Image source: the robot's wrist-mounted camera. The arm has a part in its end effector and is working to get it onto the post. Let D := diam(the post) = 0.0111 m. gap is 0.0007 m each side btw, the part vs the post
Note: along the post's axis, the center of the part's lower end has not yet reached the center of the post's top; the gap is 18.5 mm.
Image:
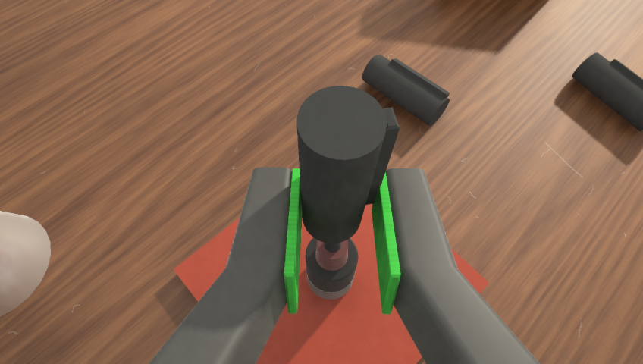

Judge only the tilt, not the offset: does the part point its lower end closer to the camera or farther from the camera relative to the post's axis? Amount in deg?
Farther, 1°
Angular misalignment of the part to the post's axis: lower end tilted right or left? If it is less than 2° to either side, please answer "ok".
ok
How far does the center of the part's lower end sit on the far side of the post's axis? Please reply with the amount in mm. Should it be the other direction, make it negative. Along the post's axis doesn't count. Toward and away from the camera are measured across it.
-1
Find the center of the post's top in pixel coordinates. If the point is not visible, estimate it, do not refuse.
(333, 236)
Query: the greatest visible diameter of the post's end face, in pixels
11 px
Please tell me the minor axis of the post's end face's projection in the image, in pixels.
10 px
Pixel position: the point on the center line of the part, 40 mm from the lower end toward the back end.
(340, 129)
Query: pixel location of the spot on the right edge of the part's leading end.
(361, 218)
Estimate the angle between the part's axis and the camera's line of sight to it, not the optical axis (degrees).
23°
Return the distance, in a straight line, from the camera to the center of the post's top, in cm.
12.8 cm
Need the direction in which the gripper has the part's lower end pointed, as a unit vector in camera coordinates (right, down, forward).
[-0.02, 0.46, 0.89]
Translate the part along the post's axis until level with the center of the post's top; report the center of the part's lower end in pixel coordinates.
(330, 240)
